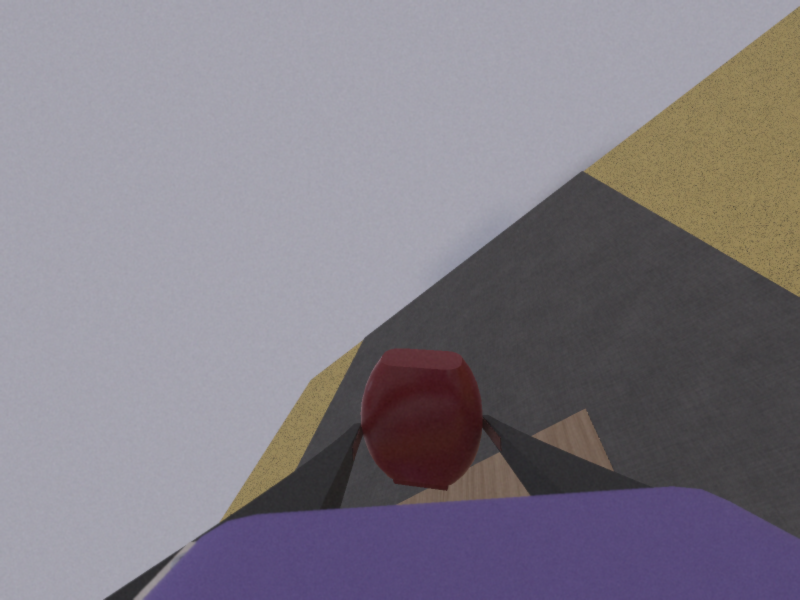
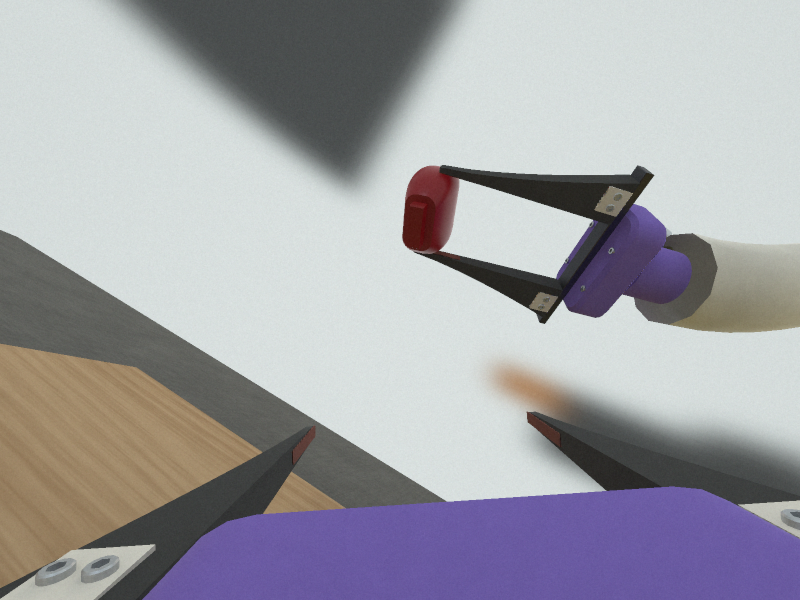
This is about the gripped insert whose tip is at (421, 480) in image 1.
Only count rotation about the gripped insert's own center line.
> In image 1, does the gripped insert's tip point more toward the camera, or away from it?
Away
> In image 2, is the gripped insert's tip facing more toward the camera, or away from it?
Toward
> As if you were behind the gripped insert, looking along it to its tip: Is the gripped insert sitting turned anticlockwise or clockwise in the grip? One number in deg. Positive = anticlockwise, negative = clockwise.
-13
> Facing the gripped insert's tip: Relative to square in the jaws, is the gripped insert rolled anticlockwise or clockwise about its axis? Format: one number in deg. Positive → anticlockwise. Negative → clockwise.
+13
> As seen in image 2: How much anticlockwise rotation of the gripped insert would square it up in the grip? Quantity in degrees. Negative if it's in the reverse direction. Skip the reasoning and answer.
-13
